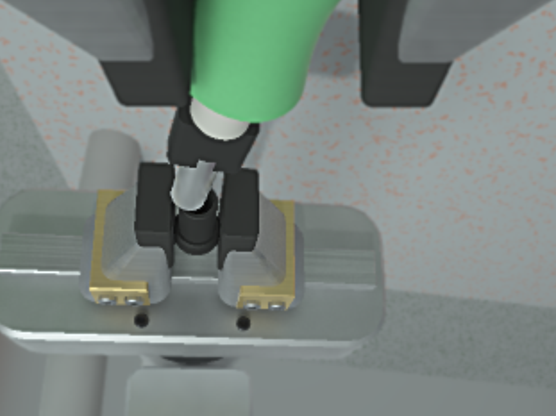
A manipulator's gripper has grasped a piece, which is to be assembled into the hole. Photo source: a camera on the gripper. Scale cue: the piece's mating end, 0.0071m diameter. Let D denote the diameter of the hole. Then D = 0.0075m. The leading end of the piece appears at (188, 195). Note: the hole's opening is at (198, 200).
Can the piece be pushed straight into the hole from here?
No. Tilt the piece's tail end 10° left and 4° to the near side, pivoting on its tip. Shift the piece 2.3 mm right and 11.9 mm to the far side. Then slide it straight in.
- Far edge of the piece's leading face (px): (188, 180)
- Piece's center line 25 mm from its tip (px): (216, 124)
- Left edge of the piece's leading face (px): (170, 193)
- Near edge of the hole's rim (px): (198, 214)
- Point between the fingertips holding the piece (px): (275, 39)
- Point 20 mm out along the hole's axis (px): (200, 163)
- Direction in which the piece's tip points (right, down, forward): [-0.31, 0.33, 0.89]
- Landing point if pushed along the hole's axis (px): (187, 244)
